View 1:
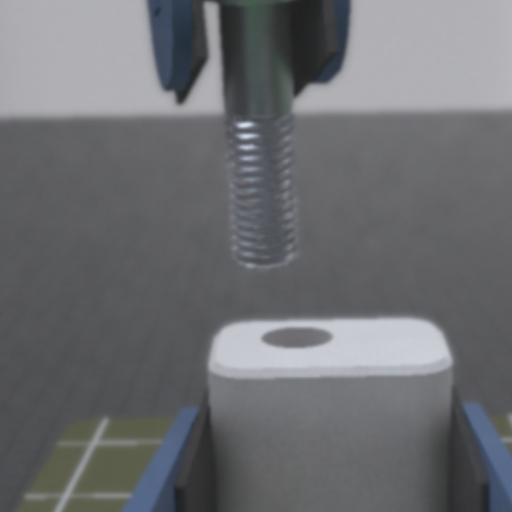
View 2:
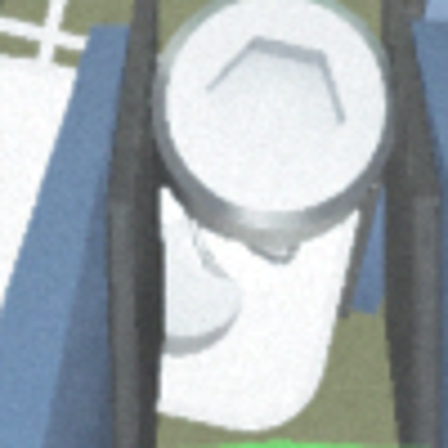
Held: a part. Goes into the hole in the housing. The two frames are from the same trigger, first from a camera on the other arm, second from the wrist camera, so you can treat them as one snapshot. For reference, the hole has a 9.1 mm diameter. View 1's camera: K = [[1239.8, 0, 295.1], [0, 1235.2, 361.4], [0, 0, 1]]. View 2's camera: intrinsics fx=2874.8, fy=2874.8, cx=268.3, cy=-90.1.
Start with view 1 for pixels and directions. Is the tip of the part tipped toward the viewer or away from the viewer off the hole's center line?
away
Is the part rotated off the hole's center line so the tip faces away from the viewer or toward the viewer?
away
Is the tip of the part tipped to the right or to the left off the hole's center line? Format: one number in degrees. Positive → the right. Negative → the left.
+0.7
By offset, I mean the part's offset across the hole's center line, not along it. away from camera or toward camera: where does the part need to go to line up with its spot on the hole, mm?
away from camera, 5.5 mm
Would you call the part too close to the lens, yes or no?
Yes
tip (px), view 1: (265,257)
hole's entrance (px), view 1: (297,337)
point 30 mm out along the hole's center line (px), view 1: (291,94)
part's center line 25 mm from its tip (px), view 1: (255,46)
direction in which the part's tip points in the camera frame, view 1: [0.03, 0.87, 0.49]
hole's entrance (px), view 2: (177,288)
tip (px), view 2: (244,223)
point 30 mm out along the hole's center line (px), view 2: (159,316)
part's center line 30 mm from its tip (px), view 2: (267,134)
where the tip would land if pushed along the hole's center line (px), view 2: (246,218)
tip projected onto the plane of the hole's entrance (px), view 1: (268,351)
